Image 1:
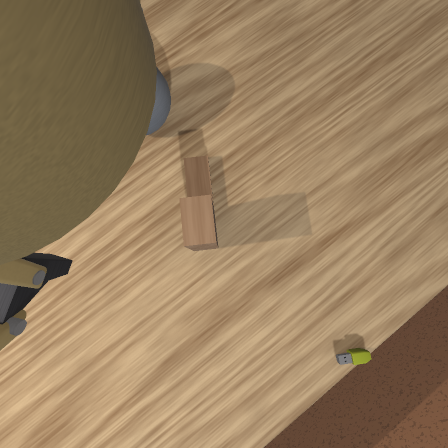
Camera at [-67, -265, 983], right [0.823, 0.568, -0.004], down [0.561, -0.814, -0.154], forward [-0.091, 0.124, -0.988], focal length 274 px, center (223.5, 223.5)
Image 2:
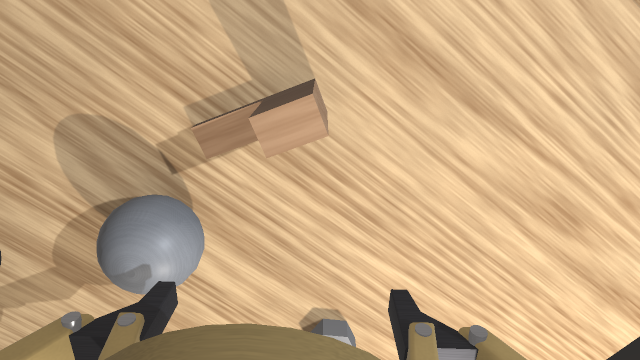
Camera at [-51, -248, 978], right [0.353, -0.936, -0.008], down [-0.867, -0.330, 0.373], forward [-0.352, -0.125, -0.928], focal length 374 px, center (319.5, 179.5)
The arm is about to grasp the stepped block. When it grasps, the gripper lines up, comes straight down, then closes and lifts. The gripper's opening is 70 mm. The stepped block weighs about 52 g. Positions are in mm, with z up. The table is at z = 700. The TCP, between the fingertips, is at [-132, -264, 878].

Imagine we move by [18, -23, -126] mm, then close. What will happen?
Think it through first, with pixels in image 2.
Open fingertips: [291, 152] and [401, 156]
Their height above the table: 51 mm
Way in: a finger hits the stepped block at [276, 154].
Answer: A finger hits the stepped block on the way in.

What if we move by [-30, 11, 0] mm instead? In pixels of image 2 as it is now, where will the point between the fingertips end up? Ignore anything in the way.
[226, 351]

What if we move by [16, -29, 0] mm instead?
[384, 285]
